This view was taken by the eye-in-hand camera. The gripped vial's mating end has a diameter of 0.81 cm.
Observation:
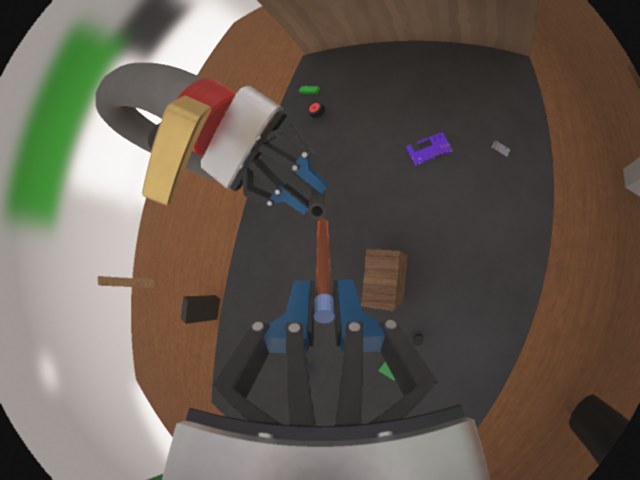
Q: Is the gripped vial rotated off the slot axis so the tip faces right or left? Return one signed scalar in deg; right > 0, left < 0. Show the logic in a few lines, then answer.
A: Tip at [322, 222]
50 mm back along its center line: [323, 255]
If it were straight, that would be at [321, 261]
The difference has a component of 1.0 px right
At about 1.53 px/mm, that's 1.0 / 1.53 = 0.7 mm
Its tail end leans asin(0.7 / 50) = 1° that way, so its tip points left
Answer: -1
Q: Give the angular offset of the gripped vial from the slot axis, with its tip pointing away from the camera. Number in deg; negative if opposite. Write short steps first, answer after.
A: Tip at [322, 222]
50 mm back along its center line: [323, 255]
If it were straight, that would be at [321, 261]
The difference has a component of 5.5 px toward the camera
At about 1.16 px/mm, that's 5.5 / 1.16 = 4.7 mm
Its tail end leans asin(4.7 / 50) = 5° that way, so its tip points away from the camera
Answer: 5
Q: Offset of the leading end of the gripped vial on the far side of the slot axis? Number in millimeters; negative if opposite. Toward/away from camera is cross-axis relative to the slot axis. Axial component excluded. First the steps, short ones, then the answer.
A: Tip at [322, 222], slot at [317, 211]
Gap along the axis ≈ 10.9 mm
Pushed straight in, it lands at [322, 215]
Its miss has a component of 4.2 px away from the camera
Scale that way ≈ 1.0 px/mm
Offset = 4.2 / 1.0 = 4.2 mm
Answer: 4.2
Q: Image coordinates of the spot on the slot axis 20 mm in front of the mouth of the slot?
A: [316, 223]
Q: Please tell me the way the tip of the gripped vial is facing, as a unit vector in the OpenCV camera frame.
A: [0.00, -0.50, 0.86]
